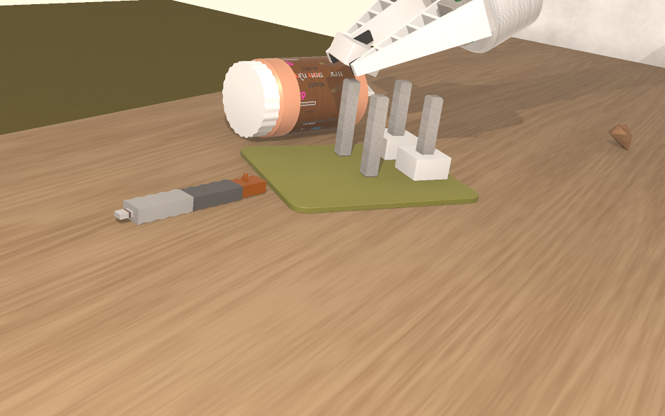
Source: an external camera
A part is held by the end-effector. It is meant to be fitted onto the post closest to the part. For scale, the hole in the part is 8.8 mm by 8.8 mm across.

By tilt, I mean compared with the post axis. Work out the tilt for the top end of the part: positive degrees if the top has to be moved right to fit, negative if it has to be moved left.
-18°

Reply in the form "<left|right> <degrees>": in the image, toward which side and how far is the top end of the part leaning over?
right 18

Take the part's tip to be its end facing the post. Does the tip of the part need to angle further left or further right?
Further right

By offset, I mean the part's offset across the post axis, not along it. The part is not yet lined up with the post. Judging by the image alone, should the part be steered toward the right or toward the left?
Toward the right

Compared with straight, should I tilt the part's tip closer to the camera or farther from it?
Farther from the camera.

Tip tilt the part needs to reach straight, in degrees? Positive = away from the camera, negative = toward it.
+5°
